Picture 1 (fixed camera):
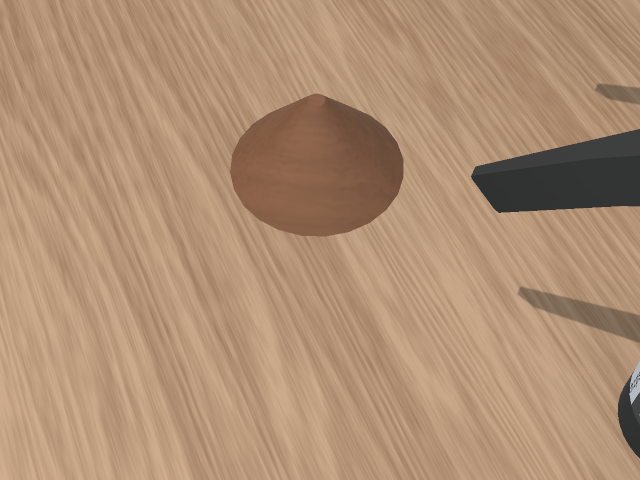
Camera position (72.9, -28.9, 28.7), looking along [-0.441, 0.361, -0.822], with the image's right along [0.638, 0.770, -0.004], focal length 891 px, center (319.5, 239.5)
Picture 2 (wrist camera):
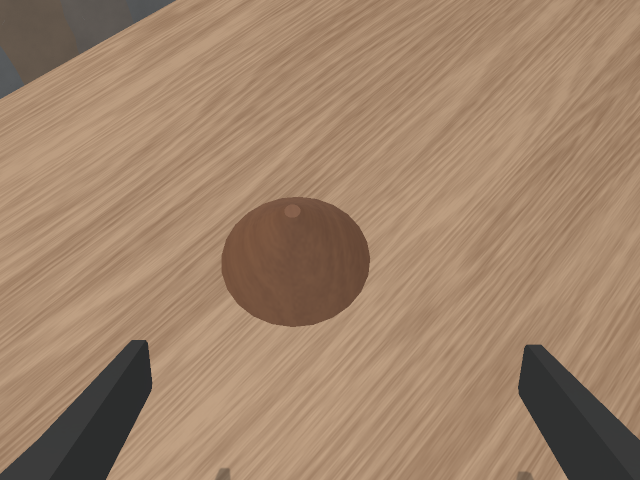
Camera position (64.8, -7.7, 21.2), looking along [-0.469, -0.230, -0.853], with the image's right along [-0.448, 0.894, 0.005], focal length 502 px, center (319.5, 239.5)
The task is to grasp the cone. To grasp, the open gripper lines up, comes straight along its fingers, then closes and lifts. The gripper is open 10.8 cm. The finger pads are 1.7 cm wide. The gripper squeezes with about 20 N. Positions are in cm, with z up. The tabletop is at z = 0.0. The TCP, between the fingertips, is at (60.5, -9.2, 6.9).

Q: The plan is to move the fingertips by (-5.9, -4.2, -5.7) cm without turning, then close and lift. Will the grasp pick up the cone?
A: No
